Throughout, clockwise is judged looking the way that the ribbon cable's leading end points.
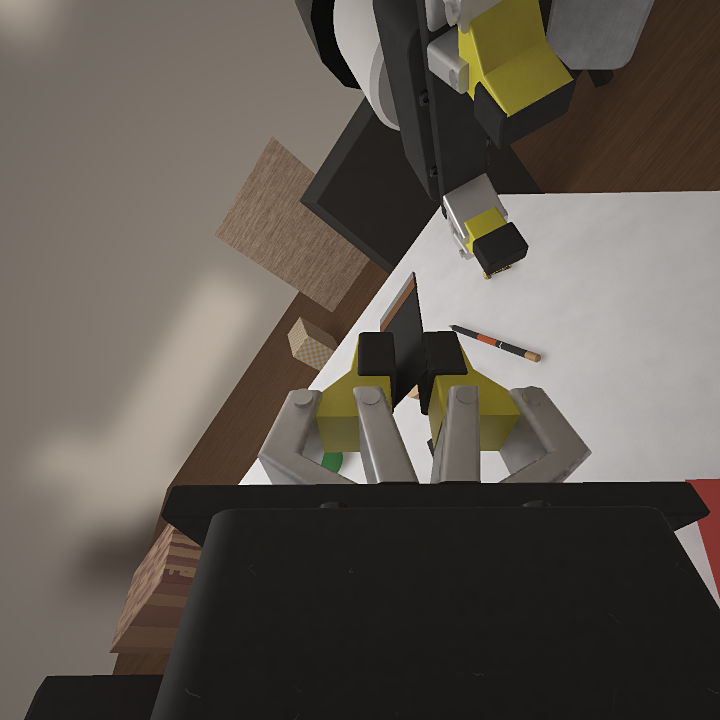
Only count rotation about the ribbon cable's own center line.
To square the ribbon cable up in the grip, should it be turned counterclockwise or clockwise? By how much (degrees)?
counterclockwise, 27°
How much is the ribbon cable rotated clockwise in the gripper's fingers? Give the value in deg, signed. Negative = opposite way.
27
